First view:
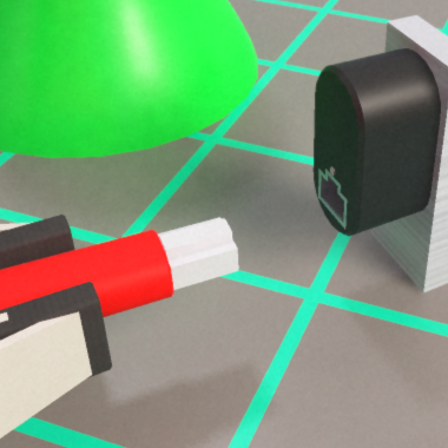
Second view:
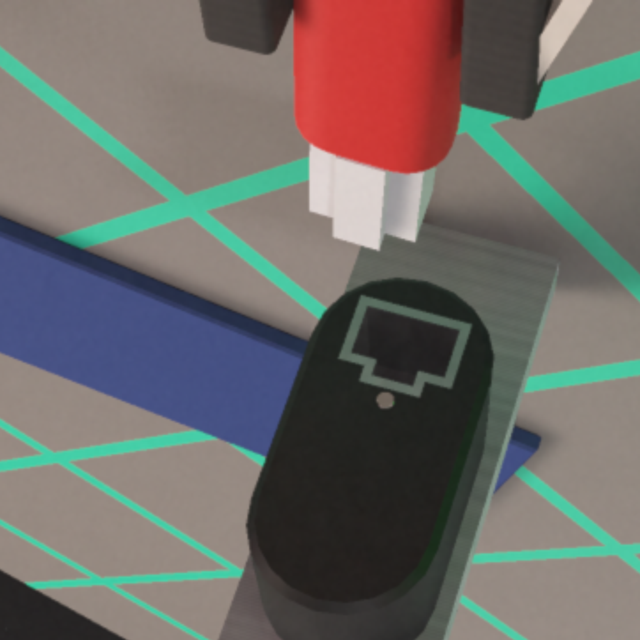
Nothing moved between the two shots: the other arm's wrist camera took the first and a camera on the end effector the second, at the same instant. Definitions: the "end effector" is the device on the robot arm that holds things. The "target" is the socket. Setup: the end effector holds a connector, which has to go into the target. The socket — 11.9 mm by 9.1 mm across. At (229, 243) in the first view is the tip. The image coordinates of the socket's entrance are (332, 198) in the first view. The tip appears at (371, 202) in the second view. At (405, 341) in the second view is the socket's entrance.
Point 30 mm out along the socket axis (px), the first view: (217, 235)
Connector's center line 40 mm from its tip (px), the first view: (42, 296)
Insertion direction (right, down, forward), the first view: [0.86, -0.24, 0.45]
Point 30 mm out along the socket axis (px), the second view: (405, 203)
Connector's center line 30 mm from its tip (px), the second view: (384, 18)
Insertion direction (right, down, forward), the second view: [-0.02, 0.39, 0.92]
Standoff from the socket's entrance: 28.6 mm
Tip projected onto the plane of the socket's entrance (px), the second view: (375, 333)
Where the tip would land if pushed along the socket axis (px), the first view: (339, 207)
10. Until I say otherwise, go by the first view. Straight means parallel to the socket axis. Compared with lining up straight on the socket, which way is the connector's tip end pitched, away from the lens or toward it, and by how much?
Toward the lens, 2.6°
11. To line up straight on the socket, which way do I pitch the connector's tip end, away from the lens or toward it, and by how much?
Away from the lens, 2.6°
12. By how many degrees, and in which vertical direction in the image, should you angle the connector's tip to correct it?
2.3° up
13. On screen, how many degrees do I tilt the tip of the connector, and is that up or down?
2.3°, up
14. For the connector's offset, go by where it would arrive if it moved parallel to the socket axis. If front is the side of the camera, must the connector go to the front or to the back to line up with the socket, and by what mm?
To the back, 2.8 mm.
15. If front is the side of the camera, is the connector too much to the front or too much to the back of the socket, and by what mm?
Too much to the front, 2.8 mm.
